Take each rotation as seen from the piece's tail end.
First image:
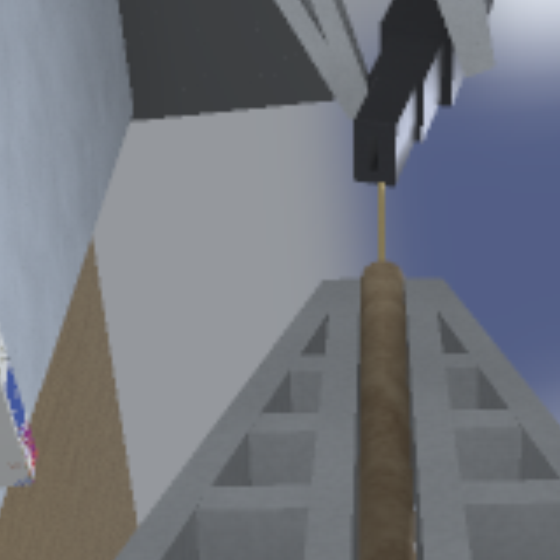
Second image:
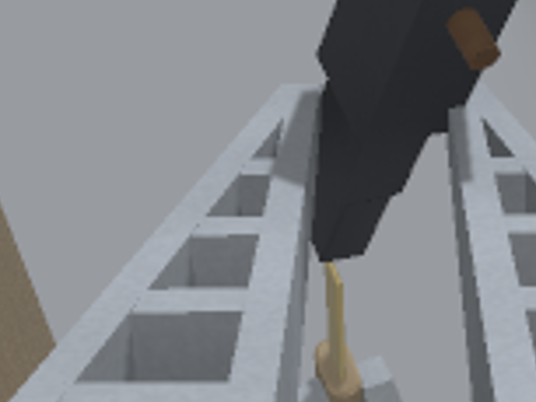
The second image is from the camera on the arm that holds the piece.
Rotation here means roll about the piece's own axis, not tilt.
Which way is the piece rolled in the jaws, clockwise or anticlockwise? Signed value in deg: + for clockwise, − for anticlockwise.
-23.3
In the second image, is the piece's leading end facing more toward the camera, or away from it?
away
